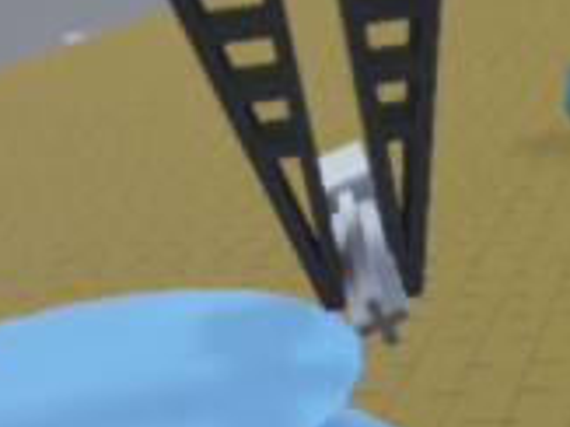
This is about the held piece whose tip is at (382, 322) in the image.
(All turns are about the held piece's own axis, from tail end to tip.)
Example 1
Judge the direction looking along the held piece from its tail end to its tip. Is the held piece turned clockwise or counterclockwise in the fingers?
clockwise
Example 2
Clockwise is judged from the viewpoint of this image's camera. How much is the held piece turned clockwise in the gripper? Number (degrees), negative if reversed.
-14.5
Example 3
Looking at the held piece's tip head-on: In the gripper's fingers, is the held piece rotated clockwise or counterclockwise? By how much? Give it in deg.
14.5 degrees counterclockwise
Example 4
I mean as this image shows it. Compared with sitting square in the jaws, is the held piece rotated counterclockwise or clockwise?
counterclockwise
